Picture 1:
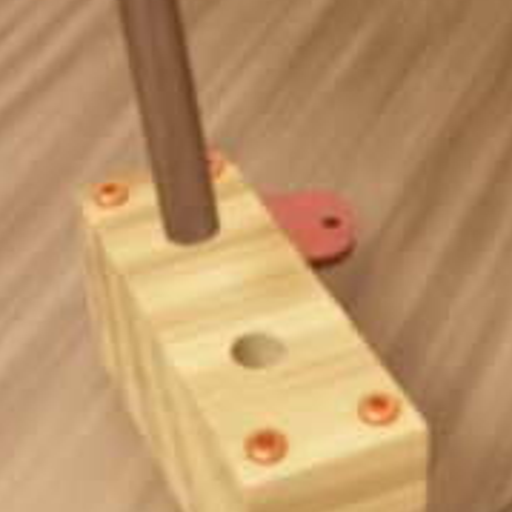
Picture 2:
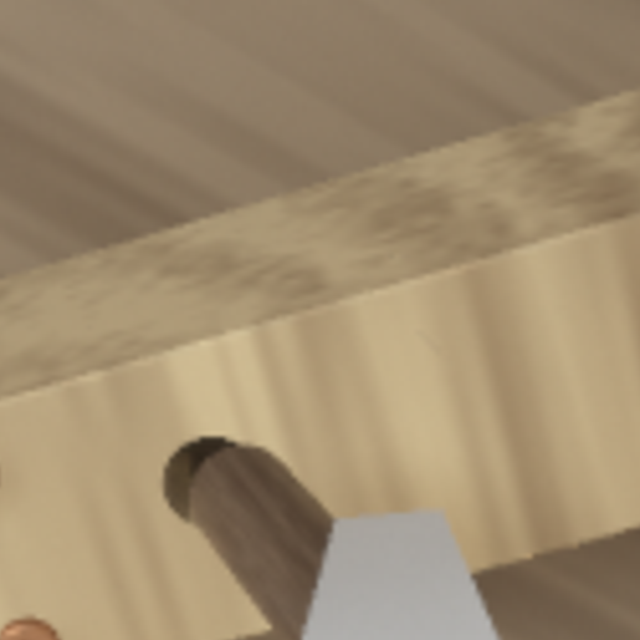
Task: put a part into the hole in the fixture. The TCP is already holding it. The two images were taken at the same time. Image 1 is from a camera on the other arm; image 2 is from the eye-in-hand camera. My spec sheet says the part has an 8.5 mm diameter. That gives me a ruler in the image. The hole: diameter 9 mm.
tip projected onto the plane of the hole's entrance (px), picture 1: (203, 351)
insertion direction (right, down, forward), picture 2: [-0.05, -0.45, 0.89]
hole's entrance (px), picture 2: (211, 482)
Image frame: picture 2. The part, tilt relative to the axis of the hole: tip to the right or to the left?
left
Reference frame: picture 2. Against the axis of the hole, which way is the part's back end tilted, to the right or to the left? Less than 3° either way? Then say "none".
right
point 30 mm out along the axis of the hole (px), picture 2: (229, 625)
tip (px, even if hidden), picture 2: (239, 494)
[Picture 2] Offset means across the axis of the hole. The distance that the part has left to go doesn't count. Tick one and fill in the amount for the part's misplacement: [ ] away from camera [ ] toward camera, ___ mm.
Toward camera, 8 mm
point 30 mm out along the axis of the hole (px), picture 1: (248, 196)
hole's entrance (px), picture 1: (257, 350)
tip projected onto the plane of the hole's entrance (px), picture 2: (224, 393)
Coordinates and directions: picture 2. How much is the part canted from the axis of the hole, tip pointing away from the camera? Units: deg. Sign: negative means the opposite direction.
+4
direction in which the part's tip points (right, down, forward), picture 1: [0.15, 0.85, 0.50]
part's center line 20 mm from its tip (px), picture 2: (306, 574)
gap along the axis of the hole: 2.4 cm
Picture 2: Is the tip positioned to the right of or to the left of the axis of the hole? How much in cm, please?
right, 0.2 cm
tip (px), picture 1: (193, 233)
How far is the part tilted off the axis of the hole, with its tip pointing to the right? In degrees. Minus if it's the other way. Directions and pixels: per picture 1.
+6
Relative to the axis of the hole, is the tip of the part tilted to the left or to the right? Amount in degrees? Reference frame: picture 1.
right, 6°
